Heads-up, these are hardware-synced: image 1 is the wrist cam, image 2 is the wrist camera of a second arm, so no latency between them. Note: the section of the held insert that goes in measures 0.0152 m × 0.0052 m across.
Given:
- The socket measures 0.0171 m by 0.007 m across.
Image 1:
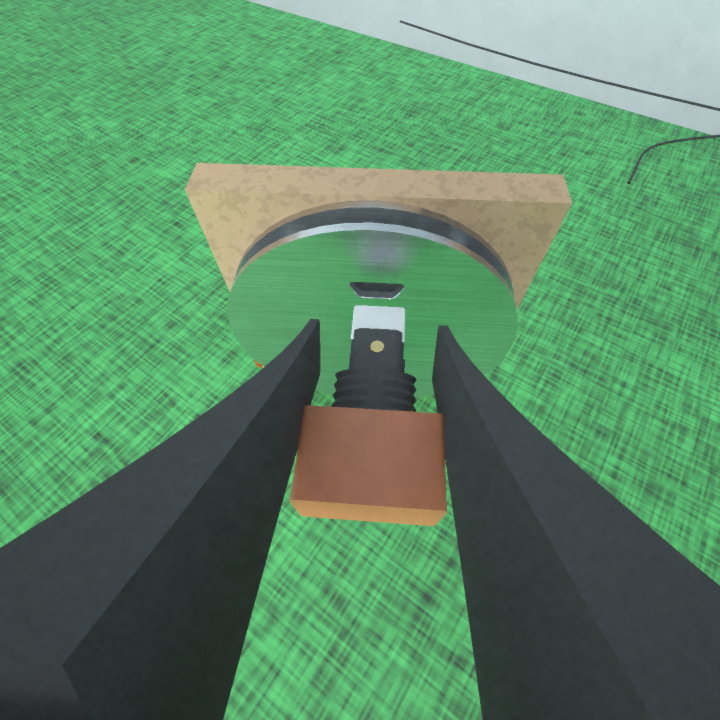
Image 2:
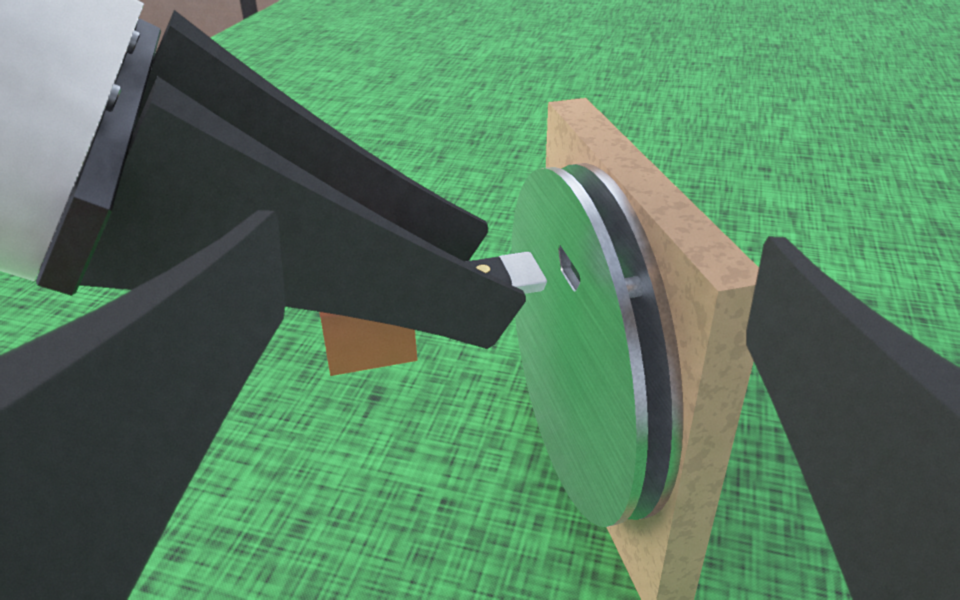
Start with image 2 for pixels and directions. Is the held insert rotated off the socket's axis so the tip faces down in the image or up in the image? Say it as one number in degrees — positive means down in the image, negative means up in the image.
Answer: 0
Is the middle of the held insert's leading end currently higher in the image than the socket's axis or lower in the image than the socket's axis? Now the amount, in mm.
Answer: 0 mm
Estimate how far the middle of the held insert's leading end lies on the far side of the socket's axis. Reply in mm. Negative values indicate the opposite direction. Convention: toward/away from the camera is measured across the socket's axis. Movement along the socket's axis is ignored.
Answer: -2
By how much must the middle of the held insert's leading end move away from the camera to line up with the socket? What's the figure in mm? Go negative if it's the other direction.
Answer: 2
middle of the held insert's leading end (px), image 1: (379,311)
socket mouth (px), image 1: (376,290)
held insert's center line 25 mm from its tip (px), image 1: (375,384)
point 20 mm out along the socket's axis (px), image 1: (373,343)
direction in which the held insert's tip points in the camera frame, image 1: [0.07, -0.86, 0.51]
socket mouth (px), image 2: (568,270)
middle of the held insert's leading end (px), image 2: (537,273)
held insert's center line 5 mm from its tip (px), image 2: (520,276)
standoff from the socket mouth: 9 mm
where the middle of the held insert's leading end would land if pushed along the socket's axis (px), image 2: (570,268)
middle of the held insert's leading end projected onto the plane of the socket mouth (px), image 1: (380,288)
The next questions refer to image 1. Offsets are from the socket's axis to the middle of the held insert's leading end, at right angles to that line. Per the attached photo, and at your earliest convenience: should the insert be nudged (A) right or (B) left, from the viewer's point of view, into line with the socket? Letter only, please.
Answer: B
